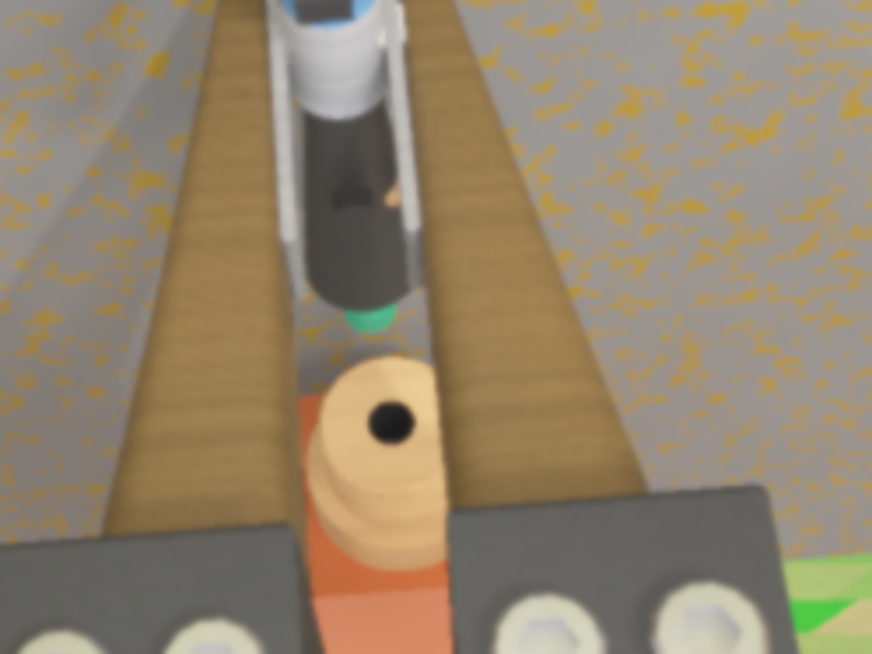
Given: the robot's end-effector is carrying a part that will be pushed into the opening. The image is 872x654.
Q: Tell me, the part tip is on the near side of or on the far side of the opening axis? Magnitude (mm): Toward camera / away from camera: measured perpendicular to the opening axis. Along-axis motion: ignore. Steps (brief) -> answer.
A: Tip at x=369, y=311, opening at x=391, y=422
Gap along the axis ≈ 23.4 mm
Pushed straight in, it lands at x=382, y=410
Its miss has a component of 13.0 px to the far side
Scale that way ≈ 9.28 px/mm
Offset = 13.0 / 9.28 = 1.4 mm
So: far side, 1.4 mm
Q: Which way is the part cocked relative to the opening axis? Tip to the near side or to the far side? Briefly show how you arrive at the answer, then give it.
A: Tip at x=369, y=311
30 mm back along its center line: x=347, y=133
If it were straight, that would be at x=348, y=141
The difference has a component of 9.1 px to the far side
At about 11.33 px/mm, that's 9.1 / 11.33 = 0.8 mm
Its rear end leans asin(0.8 / 30) = 2° that way, so its tip points to the near side
So: near side
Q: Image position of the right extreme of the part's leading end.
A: x=395, y=308
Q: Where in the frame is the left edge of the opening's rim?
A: x=367, y=425
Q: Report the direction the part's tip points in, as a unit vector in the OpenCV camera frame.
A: [0.12, 0.50, 0.86]
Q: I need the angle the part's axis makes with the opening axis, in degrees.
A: 2°
